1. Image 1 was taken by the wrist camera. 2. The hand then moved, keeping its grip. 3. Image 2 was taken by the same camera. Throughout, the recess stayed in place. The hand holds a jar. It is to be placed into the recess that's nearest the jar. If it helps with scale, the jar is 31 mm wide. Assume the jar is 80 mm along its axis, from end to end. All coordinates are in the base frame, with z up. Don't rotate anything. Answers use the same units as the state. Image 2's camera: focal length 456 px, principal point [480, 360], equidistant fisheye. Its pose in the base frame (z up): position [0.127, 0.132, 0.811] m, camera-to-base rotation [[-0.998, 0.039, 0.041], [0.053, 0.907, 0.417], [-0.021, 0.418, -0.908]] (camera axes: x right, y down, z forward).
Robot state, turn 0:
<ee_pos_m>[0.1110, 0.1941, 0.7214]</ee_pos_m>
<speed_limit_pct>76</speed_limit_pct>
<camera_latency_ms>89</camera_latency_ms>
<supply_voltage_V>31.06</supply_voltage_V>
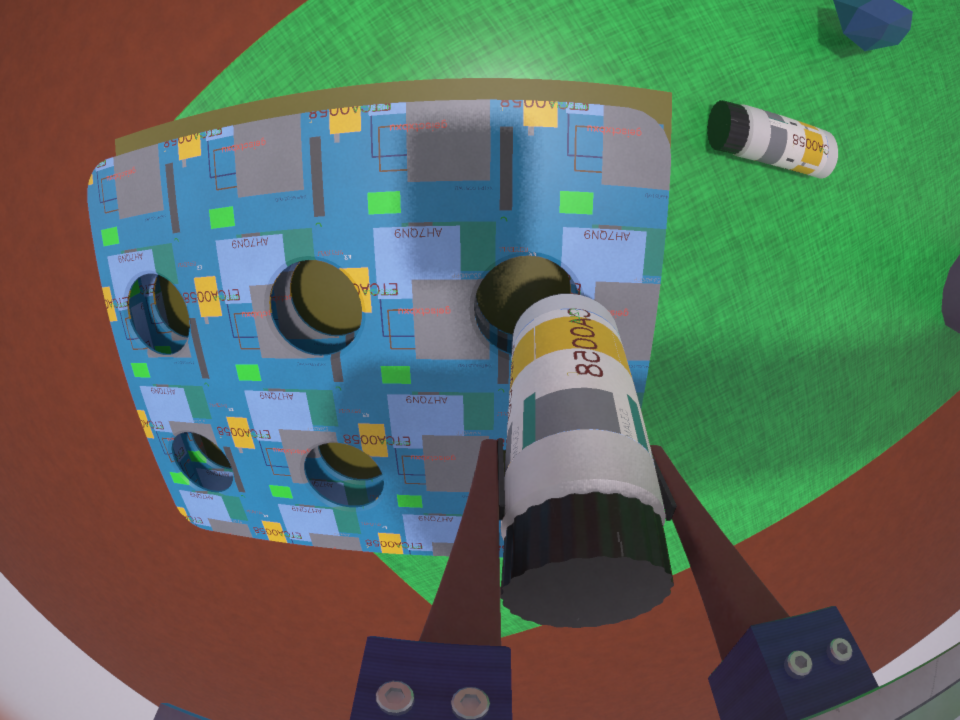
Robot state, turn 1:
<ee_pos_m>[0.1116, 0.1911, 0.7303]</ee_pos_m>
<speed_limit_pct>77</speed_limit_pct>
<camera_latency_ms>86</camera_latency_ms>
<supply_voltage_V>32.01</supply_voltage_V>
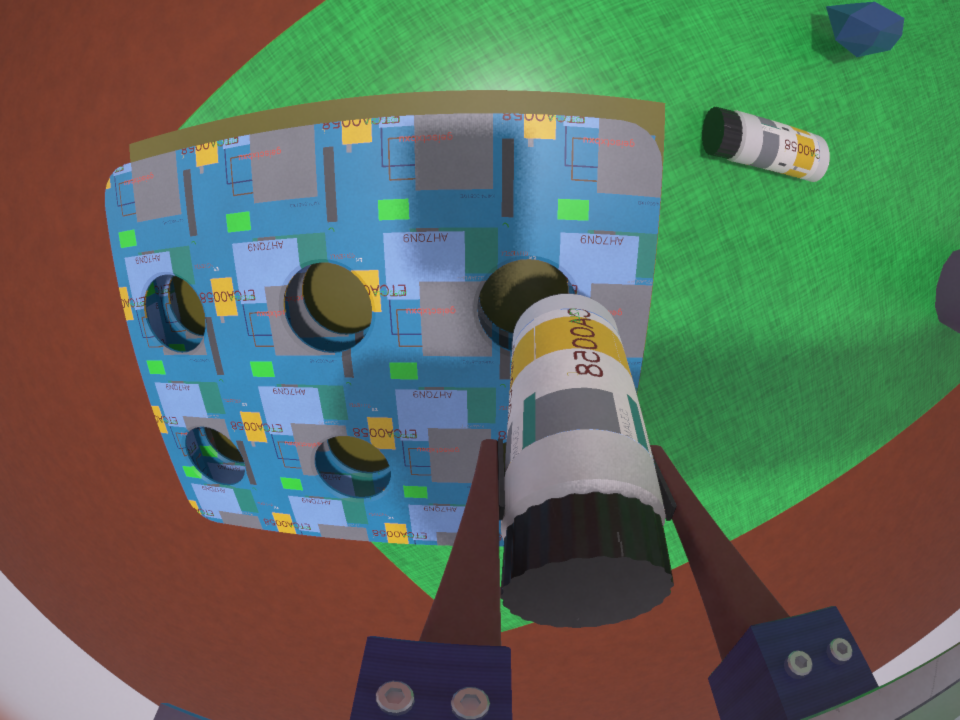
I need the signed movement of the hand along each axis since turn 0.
[0.0006, -0.0030, 0.0089]
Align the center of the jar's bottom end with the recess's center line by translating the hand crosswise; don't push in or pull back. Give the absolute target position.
[0.1216, 0.1867, 0.7303]
